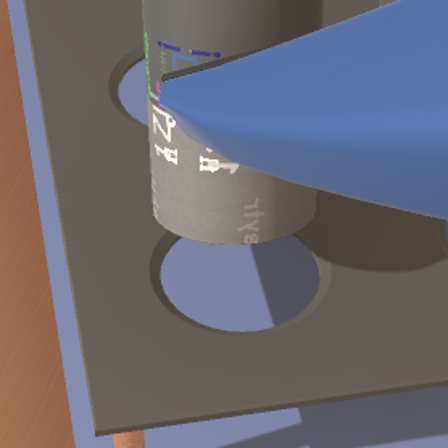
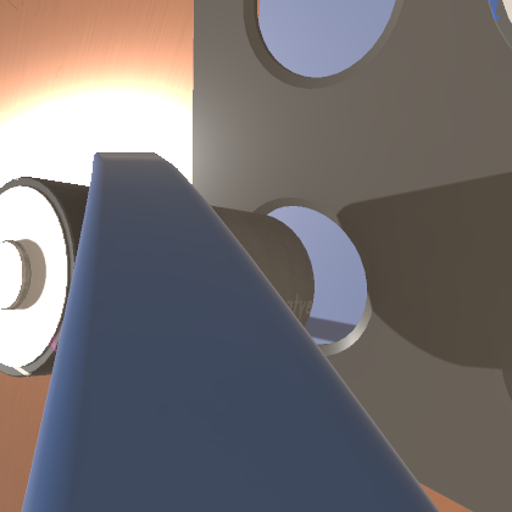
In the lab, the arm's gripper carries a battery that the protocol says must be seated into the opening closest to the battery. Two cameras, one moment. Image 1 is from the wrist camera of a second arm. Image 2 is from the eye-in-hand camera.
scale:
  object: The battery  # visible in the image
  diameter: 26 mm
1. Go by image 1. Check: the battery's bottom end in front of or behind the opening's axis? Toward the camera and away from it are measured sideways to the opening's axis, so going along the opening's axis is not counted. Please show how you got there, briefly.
Image 1: tip at [234, 209], opening at [240, 268]
Image 2: tip at [249, 285], opening at [296, 277]
Let g be the gap along the axis, d the offset away from image 1's camera, and s the offset to the right in image 1
s ≈ -1.3 mm
In image 1 it looks 9.2 mm out along the axis: 0.71 g + 0.7 d = 9.2
In image 2 it looks 8.0 mm out along the axis: 0.65 g - 0.54 d - 0.54 s = 8.0
Solving: g = 12.0 mm, d = 1.0 mm
Final answer: Behind
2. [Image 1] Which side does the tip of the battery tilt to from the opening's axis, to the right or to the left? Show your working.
Tip at [234, 209]
30 mm back along its center line: [233, 16]
If it were straight, that would be at [238, 44]
The difference has a component of 6.8 px to the left
At about 7.06 px/mm, that's 6.8 / 7.06 = 1.0 mm
Its rear end leans asin(1.0 / 30) = 2° that way, so its tip points to the right
Final answer: Right
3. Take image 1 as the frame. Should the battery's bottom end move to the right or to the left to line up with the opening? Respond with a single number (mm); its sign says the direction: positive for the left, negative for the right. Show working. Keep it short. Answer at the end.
Tip at [234, 209], opening at [240, 268]
Gap along the axis ≈ 12.0 mm
Pushed straight in, it lands at [232, 263]
Its miss has a component of 7.7 px to the left
Scale that way ≈ 5.94 px/mm
Offset = 7.7 / 5.94 = 1.3 mm
Final answer: -1.3
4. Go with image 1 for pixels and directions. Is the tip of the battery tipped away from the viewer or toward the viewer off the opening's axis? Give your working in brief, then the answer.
If it were straight, the battery would be seen about 48° from end-on
It's seen about 65° from end-on
Its rear end leans 65 - 48 = 17° away from the viewer, so its tip points toward the viewer
Final answer: Toward
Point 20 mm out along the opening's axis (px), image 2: [222, 304]
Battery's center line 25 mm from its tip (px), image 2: [149, 280]
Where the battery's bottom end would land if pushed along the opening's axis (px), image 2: [292, 269]
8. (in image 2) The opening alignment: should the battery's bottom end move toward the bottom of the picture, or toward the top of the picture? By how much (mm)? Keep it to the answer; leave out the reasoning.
1.6 mm down
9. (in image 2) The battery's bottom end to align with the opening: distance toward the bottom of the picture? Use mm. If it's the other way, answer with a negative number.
+1.6
